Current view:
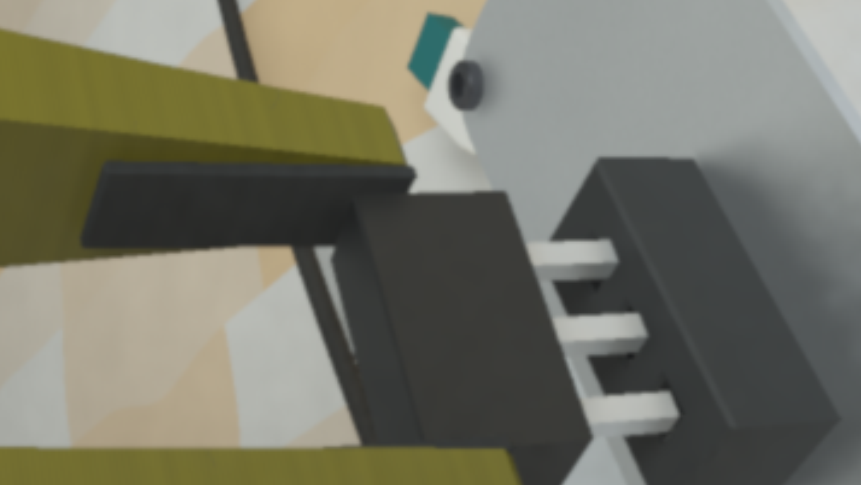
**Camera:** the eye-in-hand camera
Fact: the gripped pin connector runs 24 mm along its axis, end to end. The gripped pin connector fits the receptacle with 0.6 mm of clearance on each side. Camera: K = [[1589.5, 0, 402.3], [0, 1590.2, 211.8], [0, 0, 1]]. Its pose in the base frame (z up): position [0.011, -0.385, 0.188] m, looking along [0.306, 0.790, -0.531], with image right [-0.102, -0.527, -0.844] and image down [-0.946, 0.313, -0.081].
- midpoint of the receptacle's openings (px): (625, 334)
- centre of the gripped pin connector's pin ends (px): (638, 332)
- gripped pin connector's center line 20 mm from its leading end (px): (422, 345)
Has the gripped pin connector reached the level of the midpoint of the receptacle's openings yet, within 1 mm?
yes
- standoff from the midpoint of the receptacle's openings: 0.8 mm
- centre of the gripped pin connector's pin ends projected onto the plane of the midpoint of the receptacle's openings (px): (645, 332)
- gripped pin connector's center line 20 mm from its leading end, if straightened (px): (432, 344)
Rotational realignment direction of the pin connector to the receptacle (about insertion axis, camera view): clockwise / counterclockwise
counterclockwise
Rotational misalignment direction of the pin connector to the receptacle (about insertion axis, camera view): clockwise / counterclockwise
clockwise
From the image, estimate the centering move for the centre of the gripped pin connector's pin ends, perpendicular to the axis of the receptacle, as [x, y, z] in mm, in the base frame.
[0.6, 2.9, -0.3]
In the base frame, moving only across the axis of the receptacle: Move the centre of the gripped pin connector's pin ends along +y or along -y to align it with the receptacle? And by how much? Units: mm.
+y, 2.9 mm
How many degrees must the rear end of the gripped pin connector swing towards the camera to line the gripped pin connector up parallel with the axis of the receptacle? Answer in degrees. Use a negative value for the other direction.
6
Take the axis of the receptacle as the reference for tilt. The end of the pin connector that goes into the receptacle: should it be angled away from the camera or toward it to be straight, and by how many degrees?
Away from the camera, 6°
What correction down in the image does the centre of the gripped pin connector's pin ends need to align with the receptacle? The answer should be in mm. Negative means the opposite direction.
0.0
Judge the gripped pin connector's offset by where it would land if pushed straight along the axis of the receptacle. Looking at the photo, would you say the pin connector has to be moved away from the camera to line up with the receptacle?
Yes
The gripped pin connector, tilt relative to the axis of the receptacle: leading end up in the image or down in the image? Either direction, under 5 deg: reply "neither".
neither
